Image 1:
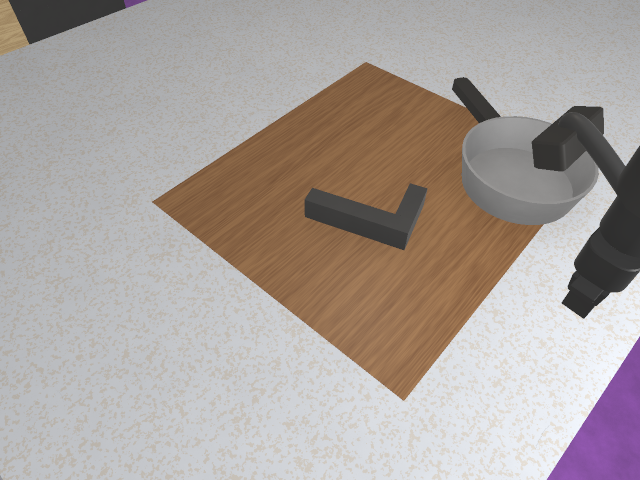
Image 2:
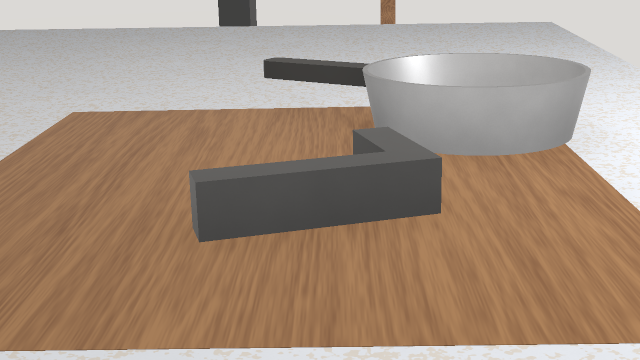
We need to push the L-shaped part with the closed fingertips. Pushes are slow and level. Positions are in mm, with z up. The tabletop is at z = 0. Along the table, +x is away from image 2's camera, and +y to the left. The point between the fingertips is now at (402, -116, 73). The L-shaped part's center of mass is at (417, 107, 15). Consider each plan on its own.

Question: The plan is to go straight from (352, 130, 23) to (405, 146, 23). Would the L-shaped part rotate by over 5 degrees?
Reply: Yes.

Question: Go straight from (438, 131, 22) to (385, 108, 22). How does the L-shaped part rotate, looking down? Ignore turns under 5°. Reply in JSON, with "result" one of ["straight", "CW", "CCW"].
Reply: {"result": "CCW"}

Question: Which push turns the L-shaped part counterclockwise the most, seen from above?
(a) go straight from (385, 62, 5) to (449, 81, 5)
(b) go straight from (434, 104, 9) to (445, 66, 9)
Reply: (a)

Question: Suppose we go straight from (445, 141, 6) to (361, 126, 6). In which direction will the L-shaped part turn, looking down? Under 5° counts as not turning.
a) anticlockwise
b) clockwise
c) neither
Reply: a

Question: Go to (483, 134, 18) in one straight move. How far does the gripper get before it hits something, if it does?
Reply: About 213 mm

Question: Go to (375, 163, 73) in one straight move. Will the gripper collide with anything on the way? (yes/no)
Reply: no

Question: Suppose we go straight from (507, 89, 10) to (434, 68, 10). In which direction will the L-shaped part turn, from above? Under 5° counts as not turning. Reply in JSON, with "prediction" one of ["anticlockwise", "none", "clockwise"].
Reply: {"prediction": "clockwise"}

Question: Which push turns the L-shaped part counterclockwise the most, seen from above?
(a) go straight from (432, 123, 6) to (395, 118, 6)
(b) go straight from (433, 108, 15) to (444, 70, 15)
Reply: (a)

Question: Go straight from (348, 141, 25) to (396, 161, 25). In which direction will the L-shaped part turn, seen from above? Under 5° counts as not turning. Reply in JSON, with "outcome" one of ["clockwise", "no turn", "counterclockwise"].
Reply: {"outcome": "clockwise"}

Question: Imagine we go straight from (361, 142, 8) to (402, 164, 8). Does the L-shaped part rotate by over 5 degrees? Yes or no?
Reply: Yes
